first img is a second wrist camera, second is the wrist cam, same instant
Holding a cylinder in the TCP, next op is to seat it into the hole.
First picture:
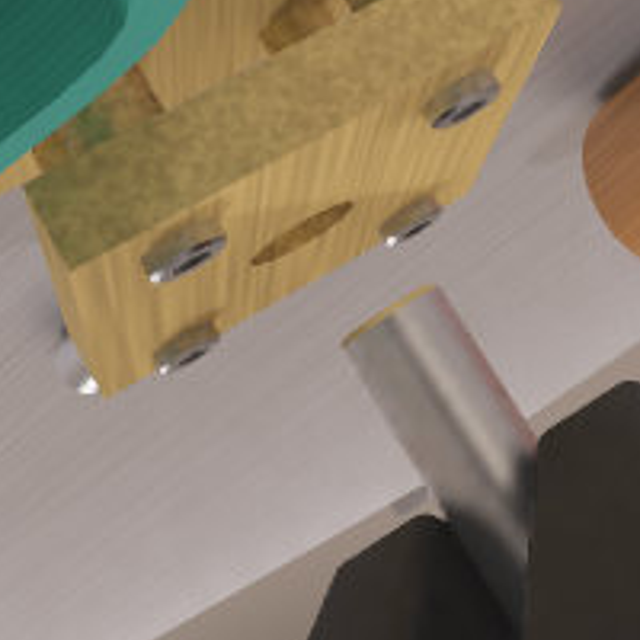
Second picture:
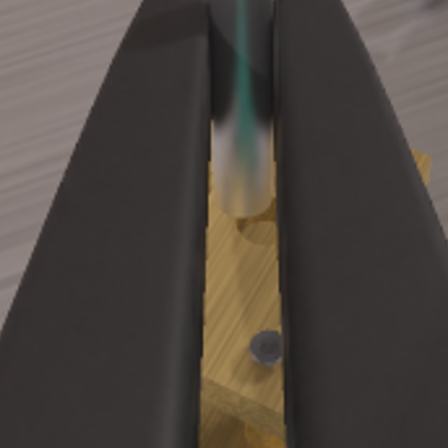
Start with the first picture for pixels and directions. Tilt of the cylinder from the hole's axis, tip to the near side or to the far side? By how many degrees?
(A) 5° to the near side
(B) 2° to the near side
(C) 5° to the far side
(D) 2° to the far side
A
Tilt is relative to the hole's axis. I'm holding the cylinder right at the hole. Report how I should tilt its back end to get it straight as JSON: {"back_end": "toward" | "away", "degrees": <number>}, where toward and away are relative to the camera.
{"back_end": "toward", "degrees": 5}
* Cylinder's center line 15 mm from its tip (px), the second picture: (242, 96)
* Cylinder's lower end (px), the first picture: (385, 311)
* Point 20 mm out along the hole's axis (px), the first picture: (481, 541)
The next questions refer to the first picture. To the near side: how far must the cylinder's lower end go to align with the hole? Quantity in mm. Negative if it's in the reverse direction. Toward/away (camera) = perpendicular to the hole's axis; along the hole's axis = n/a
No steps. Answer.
-3
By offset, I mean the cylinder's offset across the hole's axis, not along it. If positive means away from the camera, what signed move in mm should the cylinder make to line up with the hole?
+3 mm
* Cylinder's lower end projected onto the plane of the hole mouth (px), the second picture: (243, 235)
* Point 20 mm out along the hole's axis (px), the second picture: (267, 101)
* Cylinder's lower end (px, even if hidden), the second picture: (243, 197)
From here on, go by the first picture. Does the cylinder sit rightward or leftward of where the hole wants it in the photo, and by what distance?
Rightward, 2 mm
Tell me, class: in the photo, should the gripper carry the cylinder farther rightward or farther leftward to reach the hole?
It should carry it farther leftward.
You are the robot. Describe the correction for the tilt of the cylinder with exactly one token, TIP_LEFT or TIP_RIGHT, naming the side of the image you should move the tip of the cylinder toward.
TIP_RIGHT
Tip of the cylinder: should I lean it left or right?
Right.
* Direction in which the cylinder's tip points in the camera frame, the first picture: [-0.55, -0.82, 0.12]
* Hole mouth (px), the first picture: (302, 233)
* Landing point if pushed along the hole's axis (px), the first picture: (326, 209)
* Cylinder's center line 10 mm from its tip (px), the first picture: (483, 465)
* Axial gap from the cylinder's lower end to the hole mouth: 7 mm
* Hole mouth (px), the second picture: (265, 220)
